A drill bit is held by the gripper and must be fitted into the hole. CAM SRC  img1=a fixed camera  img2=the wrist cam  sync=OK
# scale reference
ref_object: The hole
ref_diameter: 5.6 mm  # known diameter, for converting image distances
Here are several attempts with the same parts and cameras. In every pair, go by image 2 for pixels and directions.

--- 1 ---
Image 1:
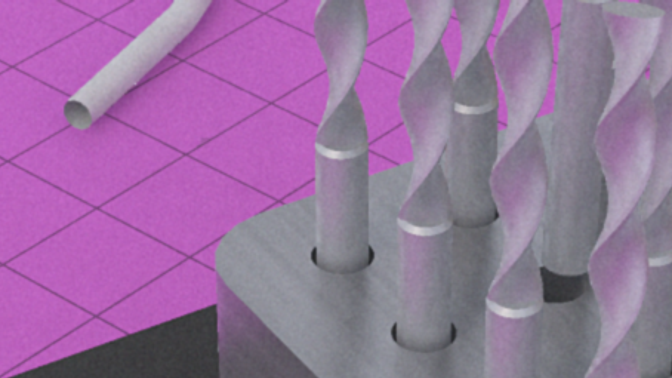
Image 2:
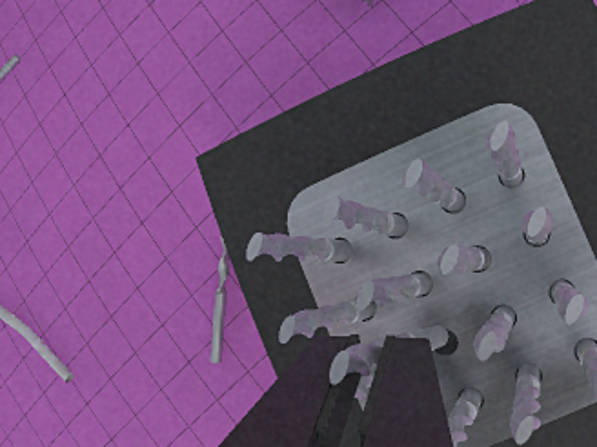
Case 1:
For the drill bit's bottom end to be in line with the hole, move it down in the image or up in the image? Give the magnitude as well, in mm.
down, 1.4 mm
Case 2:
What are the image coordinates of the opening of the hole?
(445, 342)
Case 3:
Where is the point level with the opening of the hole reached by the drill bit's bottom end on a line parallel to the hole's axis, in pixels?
(438, 335)
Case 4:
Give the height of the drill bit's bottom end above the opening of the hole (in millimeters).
0.9 mm

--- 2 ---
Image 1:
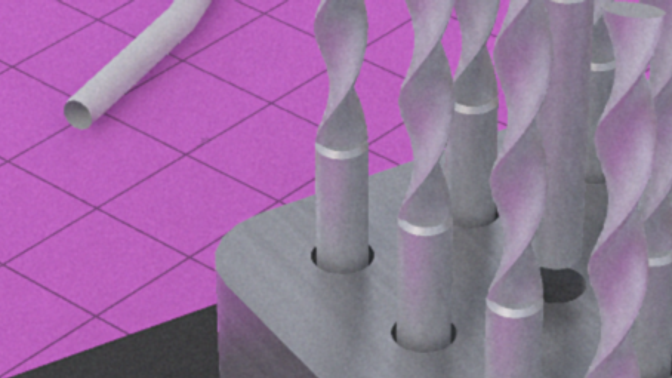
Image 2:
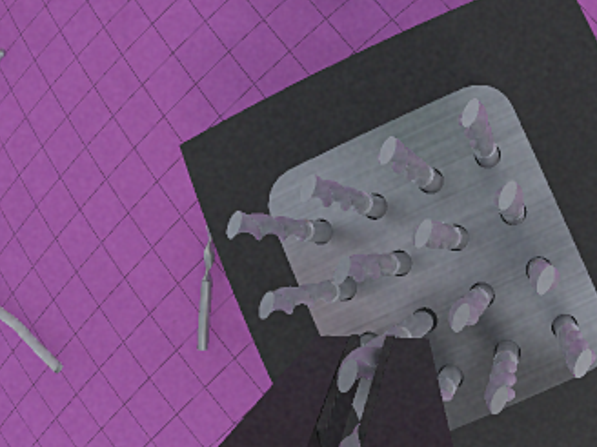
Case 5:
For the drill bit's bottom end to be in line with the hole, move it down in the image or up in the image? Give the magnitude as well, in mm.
0.0 mm
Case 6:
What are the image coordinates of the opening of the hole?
(424, 320)
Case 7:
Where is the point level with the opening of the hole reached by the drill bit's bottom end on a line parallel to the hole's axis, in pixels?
(424, 320)
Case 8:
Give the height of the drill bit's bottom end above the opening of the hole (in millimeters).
2.8 mm
